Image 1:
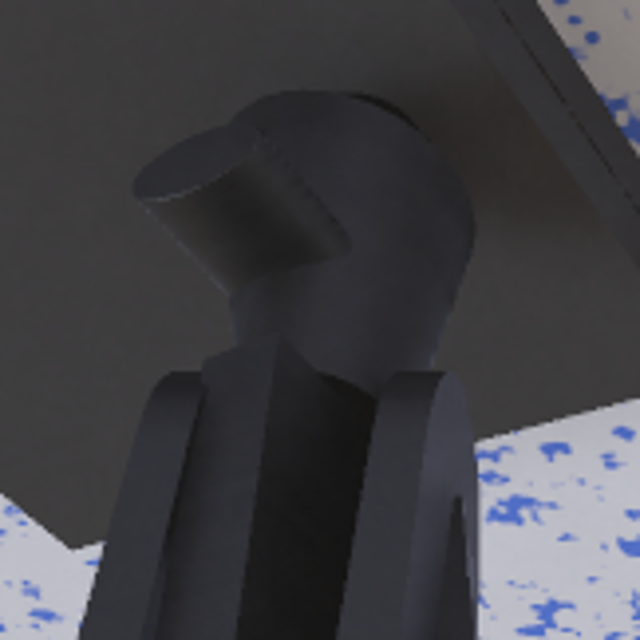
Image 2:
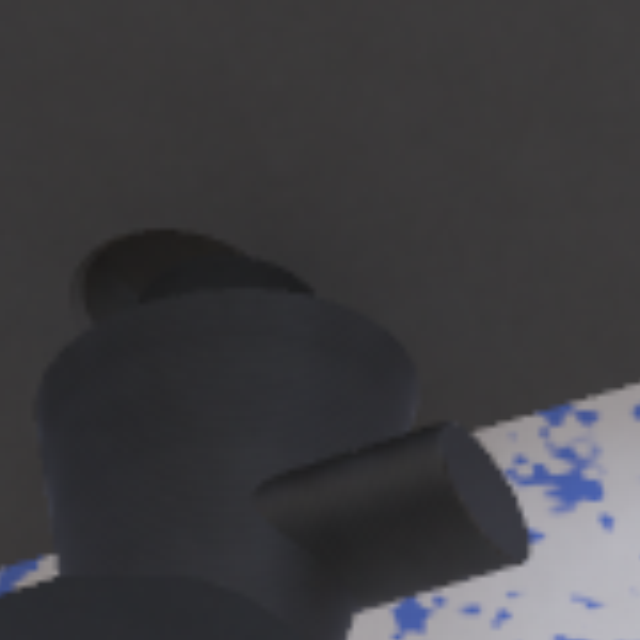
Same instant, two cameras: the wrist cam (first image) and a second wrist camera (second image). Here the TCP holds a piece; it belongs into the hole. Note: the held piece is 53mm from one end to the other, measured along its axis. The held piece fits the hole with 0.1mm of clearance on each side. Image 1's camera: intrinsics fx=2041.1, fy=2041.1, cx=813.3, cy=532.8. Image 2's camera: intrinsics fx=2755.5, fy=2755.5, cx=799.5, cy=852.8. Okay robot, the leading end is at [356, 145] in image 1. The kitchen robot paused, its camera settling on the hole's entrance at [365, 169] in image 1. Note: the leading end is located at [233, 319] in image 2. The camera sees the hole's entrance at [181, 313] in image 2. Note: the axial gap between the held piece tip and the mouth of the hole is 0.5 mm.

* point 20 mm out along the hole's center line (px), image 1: [329, 373]
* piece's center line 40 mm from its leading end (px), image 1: [303, 575]
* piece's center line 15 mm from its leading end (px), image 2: [216, 535]
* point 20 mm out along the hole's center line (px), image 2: [130, 591]
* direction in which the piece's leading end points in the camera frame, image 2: [-0.05, -0.85, 0.53]
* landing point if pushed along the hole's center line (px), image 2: [235, 312]
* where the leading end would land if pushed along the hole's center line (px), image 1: [356, 140]

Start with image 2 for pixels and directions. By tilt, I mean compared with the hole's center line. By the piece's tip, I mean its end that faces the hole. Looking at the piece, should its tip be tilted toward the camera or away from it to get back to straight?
away

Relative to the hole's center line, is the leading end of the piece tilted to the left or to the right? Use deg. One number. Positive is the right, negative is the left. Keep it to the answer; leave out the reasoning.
-3.7

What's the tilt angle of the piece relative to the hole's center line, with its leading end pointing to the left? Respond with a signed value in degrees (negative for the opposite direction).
3.7

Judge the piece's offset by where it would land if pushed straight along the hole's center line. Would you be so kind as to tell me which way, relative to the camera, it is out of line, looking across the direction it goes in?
Toward the camera

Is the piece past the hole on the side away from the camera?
No

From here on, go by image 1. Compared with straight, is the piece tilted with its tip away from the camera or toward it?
It's tilted with its tip away from the camera.

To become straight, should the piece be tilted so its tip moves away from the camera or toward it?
It should be tilted so its tip moves toward the camera.
